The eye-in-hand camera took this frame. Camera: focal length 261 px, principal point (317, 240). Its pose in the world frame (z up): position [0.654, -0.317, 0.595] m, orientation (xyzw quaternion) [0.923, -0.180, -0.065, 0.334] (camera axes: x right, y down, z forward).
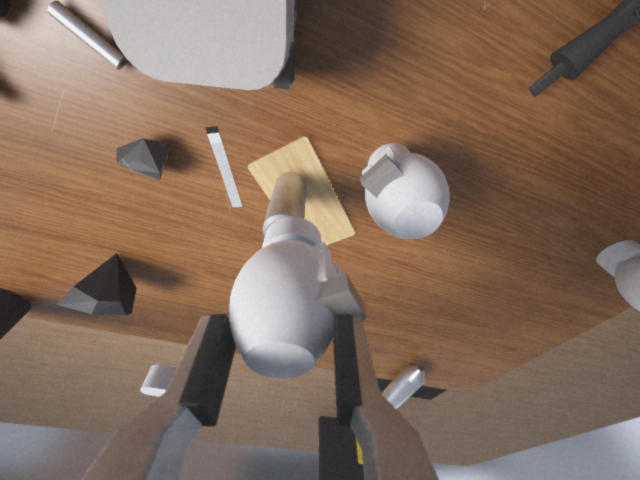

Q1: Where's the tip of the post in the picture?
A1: (282, 233)
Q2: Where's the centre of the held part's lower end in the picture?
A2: (293, 240)
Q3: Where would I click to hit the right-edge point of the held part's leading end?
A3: (321, 244)
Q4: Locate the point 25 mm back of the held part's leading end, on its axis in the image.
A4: (290, 272)
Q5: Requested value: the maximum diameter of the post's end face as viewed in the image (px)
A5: 34
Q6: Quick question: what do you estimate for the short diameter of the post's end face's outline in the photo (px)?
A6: 26
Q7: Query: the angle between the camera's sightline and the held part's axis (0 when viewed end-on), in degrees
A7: 37
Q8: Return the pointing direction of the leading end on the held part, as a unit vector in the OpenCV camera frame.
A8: [0.00, -0.60, 0.80]
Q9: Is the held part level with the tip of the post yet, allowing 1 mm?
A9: no
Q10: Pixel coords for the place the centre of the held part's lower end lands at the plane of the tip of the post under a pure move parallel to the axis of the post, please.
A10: (294, 233)
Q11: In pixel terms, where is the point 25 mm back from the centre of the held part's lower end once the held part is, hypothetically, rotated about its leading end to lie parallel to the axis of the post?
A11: (289, 274)
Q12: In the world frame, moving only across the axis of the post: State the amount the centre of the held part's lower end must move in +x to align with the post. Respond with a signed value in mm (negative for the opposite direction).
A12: -5.9
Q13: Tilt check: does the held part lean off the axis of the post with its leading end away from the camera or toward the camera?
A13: away
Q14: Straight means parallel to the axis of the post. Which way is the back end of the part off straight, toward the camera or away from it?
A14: Toward the camera, by 3°.
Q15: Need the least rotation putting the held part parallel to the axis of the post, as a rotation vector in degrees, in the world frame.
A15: [2, -1, 0]
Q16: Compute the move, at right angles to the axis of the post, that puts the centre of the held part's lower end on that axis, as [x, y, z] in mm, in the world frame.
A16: [-5.9, 2.5, 0.0]
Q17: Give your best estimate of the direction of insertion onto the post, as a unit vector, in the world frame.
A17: [0.00, 0.00, -1.00]
